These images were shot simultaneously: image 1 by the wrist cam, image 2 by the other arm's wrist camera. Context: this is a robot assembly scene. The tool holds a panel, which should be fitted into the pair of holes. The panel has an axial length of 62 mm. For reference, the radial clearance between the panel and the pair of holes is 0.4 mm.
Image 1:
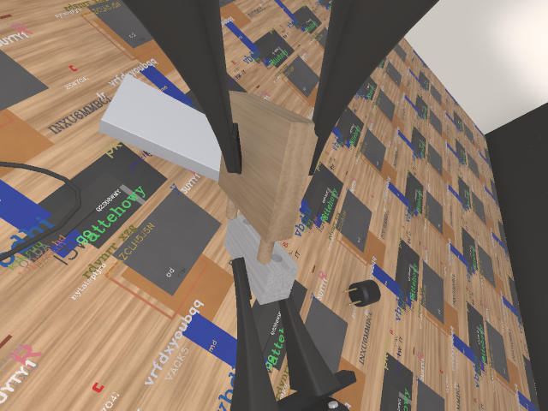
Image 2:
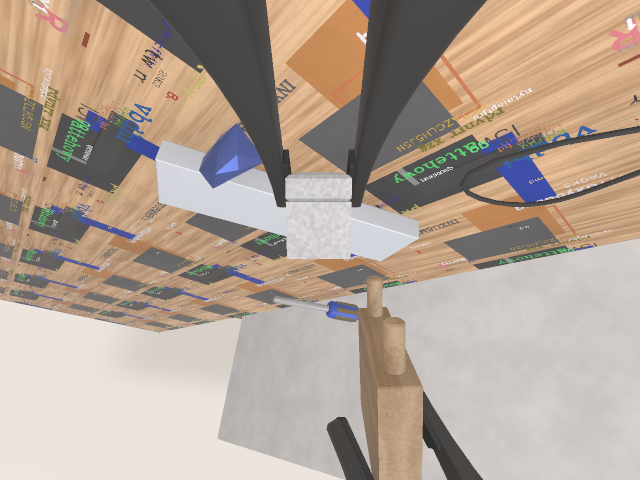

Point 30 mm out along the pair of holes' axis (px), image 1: [272, 193]
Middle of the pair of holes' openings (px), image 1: [261, 238]
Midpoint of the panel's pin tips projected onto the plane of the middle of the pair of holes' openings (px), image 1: [239, 262]
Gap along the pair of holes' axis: 16 mm
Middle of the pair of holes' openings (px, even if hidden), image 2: [318, 238]
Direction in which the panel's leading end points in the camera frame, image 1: [-0.18, 0.87, 0.46]
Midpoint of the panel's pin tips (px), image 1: [245, 236]
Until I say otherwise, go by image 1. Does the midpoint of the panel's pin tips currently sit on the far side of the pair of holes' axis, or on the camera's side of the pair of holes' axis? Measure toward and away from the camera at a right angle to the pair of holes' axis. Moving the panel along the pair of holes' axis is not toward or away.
Camera's side
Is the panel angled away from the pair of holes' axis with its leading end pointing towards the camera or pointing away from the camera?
Away
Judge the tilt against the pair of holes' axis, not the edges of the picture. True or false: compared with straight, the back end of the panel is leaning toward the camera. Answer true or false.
true
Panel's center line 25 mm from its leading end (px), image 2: [383, 363]
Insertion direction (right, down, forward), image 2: [0.00, -0.98, -0.21]
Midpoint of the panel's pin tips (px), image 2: [382, 295]
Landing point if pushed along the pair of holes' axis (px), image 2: [384, 250]
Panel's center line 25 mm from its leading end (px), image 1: [253, 190]
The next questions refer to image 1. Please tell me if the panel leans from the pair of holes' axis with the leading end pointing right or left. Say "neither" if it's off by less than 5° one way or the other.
neither
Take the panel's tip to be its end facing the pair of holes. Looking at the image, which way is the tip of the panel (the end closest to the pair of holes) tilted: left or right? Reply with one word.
right
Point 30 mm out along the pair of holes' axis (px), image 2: [319, 314]
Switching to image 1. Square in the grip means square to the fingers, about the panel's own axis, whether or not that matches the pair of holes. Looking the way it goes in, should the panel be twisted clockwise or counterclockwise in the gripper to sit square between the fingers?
It should be twisted clockwise in the gripper.
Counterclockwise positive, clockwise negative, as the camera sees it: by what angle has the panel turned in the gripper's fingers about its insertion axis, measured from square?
30°
